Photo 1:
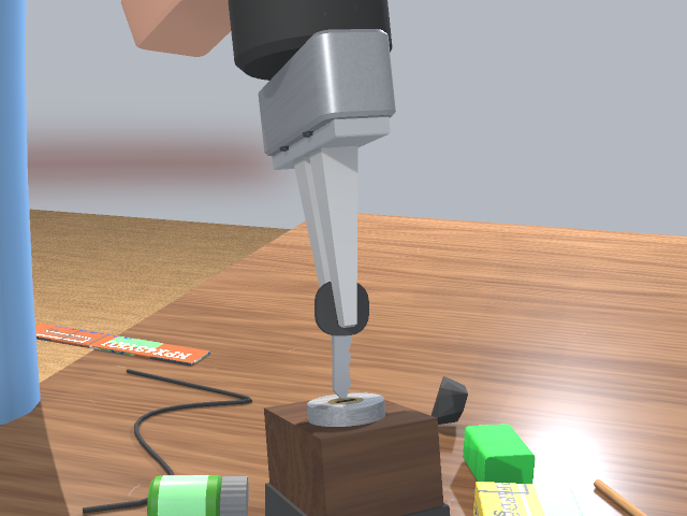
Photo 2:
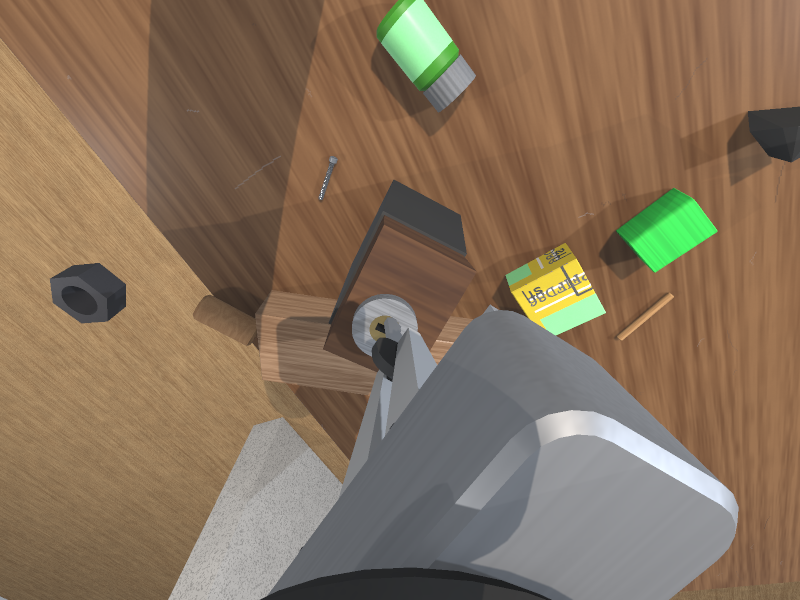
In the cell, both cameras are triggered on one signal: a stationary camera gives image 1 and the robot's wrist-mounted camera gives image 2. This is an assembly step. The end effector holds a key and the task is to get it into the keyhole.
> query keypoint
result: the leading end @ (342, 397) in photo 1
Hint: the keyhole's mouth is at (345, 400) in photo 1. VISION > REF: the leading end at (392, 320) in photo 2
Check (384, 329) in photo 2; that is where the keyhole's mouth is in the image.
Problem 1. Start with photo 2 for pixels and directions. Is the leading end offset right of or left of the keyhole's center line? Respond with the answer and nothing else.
right
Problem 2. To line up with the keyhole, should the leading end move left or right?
left
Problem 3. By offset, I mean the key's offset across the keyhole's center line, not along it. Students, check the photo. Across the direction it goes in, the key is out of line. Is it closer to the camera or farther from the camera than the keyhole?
Closer
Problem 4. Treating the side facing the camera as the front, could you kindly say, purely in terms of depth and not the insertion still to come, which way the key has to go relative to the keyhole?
Toward the back
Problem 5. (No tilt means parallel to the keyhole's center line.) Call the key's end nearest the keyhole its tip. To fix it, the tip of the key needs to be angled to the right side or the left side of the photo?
It needs to be angled to the right side.
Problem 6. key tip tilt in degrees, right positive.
-3
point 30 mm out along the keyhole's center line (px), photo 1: (339, 319)
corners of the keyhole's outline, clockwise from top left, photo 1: (333, 401), (353, 398), (357, 400), (337, 403)
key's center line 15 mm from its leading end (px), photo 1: (342, 357)
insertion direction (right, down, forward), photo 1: [0.08, 1.00, 0.01]
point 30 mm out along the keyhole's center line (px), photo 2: (384, 364)
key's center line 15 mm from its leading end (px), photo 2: (395, 337)
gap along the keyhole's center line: 0.2 mm
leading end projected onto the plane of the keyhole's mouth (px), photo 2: (392, 320)
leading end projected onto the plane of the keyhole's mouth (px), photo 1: (342, 398)
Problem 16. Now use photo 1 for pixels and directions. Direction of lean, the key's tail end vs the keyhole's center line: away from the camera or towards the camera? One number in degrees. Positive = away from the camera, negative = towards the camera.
1
